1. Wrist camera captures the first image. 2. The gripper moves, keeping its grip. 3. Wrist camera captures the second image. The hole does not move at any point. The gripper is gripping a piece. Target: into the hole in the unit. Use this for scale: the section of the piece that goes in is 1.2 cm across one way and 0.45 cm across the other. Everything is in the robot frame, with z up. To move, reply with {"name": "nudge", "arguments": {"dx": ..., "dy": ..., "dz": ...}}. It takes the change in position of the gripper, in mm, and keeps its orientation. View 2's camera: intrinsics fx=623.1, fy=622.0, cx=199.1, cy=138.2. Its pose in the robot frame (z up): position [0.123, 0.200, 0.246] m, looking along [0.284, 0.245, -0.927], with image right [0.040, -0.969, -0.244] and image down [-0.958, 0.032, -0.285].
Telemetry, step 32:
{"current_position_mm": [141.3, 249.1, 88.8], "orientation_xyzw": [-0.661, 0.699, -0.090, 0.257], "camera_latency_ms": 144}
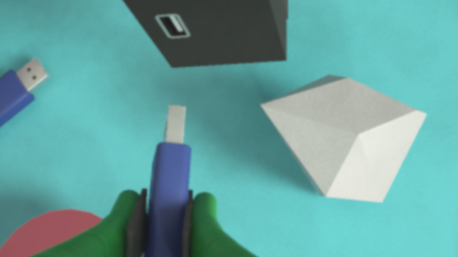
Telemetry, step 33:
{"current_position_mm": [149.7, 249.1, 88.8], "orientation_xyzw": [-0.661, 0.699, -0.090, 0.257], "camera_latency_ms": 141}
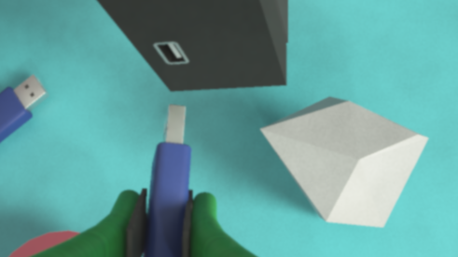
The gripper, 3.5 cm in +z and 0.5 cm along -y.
{"name": "nudge", "arguments": {"dx": 0.0, "dy": -5.0, "dz": 35.0}}

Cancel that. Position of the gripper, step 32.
[141.3, 249.1, 88.8]

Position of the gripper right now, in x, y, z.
[149.7, 249.1, 88.8]
